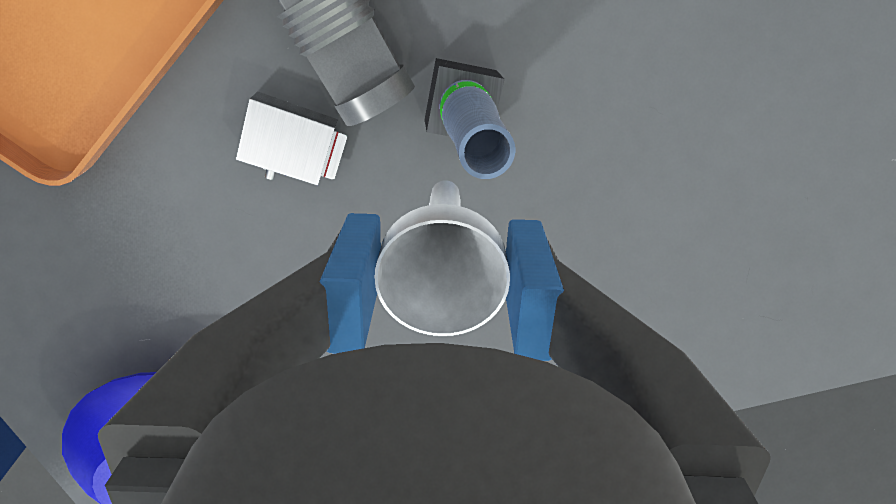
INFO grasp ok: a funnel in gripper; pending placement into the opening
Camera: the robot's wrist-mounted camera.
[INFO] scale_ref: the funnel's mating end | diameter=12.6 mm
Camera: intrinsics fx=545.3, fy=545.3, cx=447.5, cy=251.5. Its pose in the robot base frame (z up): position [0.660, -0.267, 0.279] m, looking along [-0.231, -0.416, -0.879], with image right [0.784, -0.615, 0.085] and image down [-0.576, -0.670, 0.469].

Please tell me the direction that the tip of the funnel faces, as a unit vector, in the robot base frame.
[0.08, -0.06, -1.00]

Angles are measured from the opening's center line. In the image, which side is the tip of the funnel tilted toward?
Right

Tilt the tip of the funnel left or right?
Left

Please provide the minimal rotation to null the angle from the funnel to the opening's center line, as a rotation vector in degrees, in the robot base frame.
[3, 4, 0]

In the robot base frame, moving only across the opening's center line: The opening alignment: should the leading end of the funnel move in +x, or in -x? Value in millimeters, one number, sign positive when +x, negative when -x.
20.8

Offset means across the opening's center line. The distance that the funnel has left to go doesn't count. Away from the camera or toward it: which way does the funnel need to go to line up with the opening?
toward

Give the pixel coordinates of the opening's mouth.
[487, 152]

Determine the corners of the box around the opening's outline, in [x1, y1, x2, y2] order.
[464, 129, 509, 174]

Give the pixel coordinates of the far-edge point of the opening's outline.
[493, 172]

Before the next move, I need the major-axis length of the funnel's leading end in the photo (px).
28 px

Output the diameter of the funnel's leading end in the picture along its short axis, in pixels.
26 px

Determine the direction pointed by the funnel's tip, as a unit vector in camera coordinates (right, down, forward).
[0.01, -0.47, 0.88]

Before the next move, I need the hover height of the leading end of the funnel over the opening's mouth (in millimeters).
2.0 mm

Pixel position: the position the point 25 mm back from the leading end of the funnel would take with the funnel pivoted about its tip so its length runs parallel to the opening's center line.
[451, 222]

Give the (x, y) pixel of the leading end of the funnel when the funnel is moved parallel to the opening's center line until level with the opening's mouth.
[445, 191]
